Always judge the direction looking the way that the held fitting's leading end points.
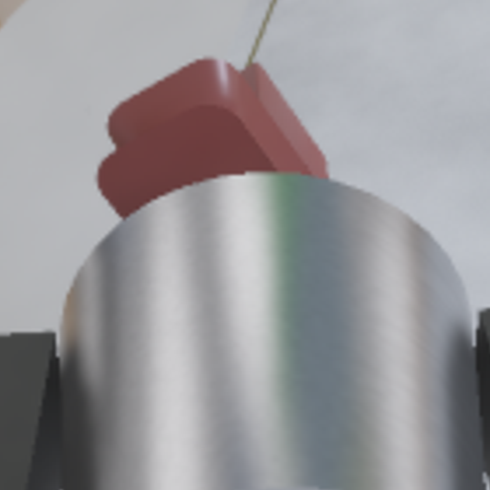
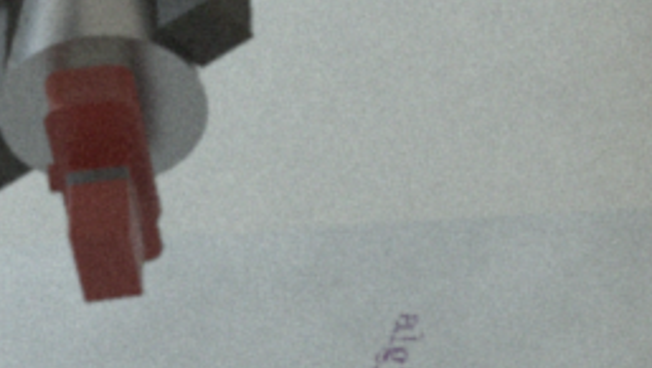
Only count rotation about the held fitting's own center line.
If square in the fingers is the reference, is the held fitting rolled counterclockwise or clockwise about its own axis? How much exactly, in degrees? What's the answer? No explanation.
counterclockwise, 30.3°
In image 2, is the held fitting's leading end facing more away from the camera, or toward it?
toward
